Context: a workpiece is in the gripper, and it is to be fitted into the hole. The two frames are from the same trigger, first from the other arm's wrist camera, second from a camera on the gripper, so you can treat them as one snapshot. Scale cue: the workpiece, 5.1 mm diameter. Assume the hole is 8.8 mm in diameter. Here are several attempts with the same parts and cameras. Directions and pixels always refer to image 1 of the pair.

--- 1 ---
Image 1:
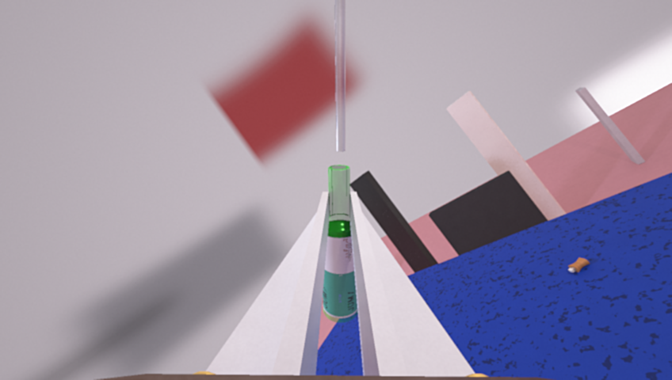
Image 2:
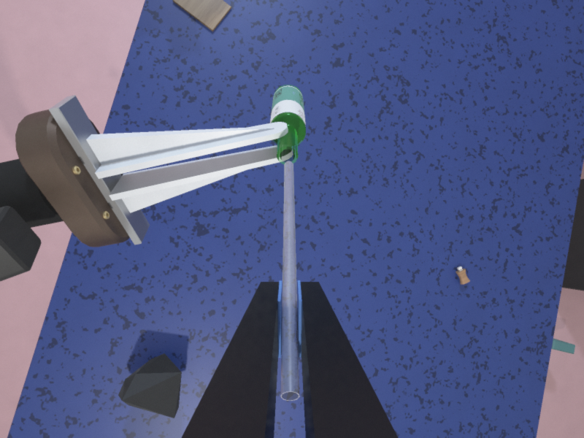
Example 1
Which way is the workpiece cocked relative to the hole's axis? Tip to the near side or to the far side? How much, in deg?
0 degrees
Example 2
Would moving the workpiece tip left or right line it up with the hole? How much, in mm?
1 mm left
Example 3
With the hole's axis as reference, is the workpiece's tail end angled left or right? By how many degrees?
0 degrees
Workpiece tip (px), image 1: (340, 150)
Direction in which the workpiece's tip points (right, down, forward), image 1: [0.01, 0.95, 0.32]

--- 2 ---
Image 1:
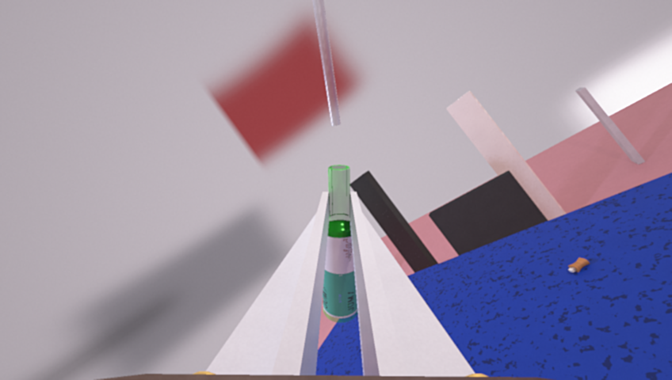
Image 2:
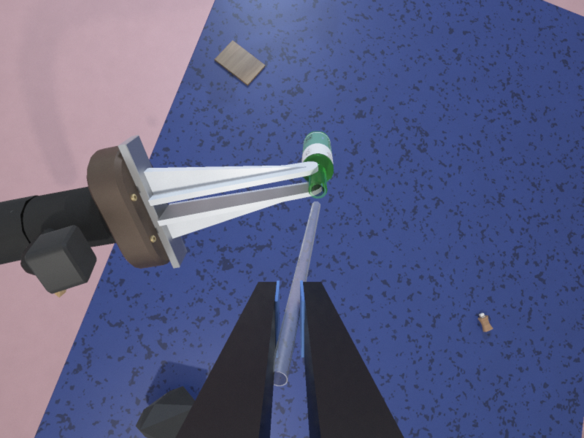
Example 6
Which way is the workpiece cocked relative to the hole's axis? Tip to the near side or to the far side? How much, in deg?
3 degrees to the far side
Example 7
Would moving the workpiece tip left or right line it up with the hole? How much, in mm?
1 mm right
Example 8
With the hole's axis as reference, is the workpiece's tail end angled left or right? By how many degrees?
7 degrees left
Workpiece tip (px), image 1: (336, 124)
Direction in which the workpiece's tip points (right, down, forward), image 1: [0.15, 0.92, 0.37]

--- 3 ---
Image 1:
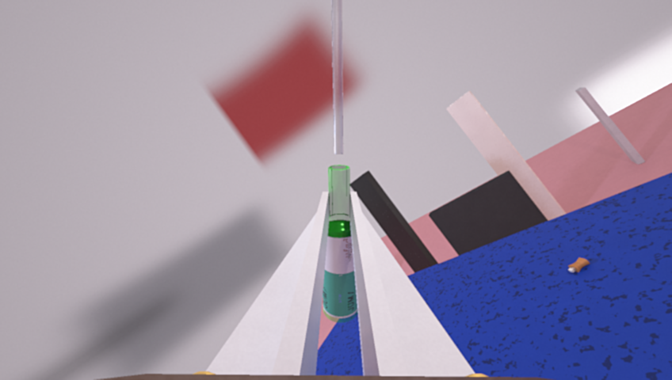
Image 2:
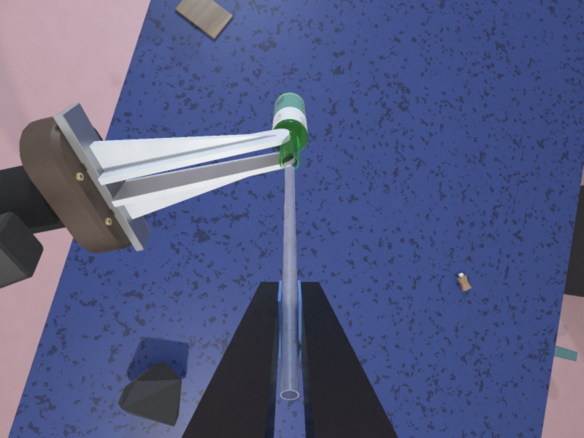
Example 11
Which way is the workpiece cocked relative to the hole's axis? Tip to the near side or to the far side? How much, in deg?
0 degrees
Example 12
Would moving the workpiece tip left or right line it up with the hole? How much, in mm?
0 mm
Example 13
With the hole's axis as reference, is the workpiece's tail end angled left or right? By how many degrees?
0 degrees
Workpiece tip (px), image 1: (338, 153)
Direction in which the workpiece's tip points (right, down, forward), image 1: [0.02, 0.95, 0.32]

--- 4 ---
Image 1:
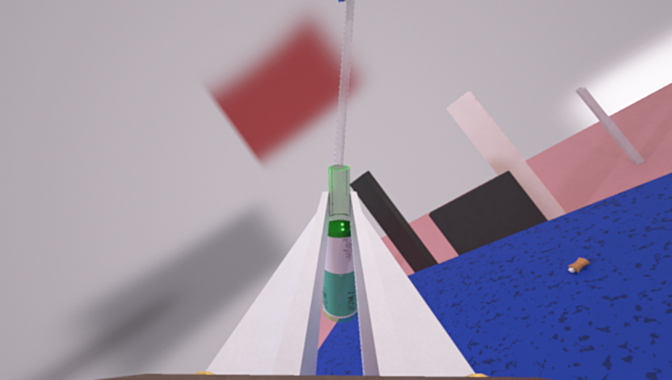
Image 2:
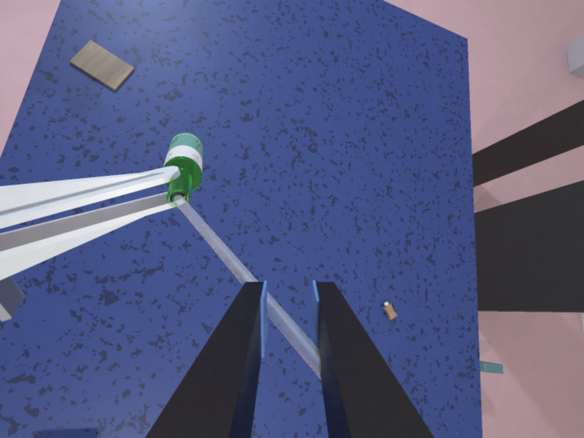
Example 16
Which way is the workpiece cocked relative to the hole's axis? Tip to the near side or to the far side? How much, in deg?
20 degrees to the near side
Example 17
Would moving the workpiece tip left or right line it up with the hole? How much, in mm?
0 mm
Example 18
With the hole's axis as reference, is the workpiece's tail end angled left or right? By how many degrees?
5 degrees right
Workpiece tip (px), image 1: (338, 165)
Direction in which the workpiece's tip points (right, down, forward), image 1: [-0.07, 1.00, -0.03]

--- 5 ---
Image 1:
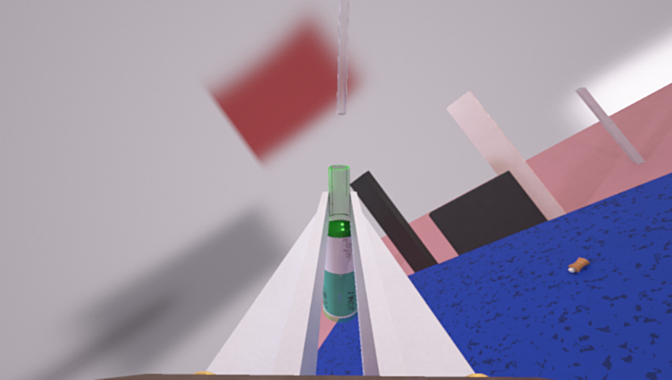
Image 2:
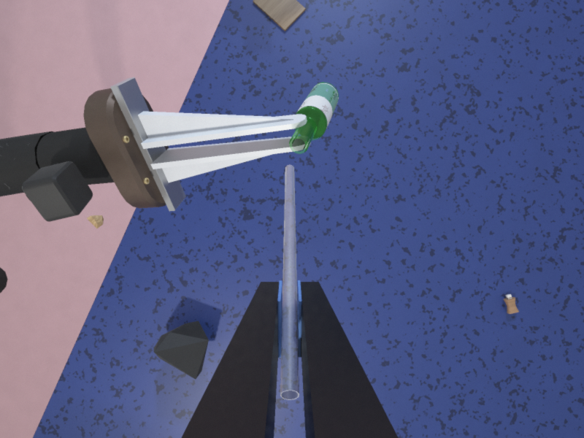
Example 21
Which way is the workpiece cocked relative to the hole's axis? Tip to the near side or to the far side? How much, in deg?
14 degrees to the near side
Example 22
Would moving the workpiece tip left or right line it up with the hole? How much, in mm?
2 mm left
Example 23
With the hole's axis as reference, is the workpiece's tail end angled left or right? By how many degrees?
2 degrees right
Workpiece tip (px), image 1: (341, 114)
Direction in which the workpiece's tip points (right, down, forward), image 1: [-0.02, 1.00, 0.09]

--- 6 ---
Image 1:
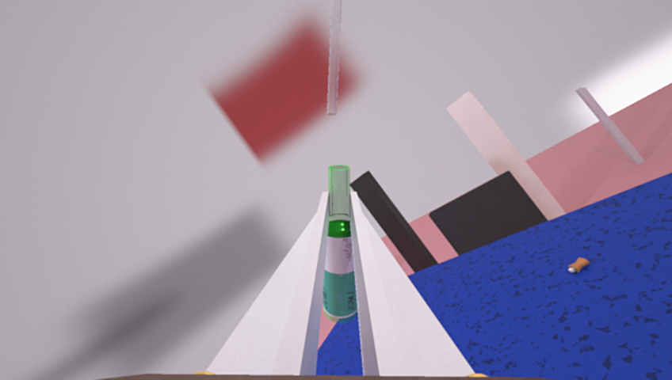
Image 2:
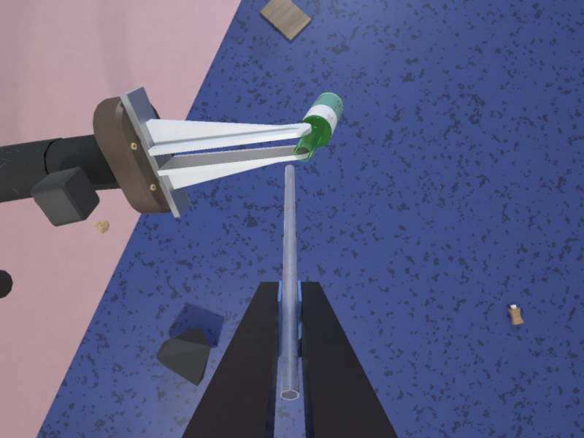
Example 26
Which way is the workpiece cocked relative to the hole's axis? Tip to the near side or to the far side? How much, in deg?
14 degrees to the near side
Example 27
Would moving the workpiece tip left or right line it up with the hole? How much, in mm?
3 mm right
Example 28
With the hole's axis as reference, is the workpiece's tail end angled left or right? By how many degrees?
4 degrees right
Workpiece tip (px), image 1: (331, 114)
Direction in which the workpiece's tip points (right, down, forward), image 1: [-0.05, 1.00, 0.08]
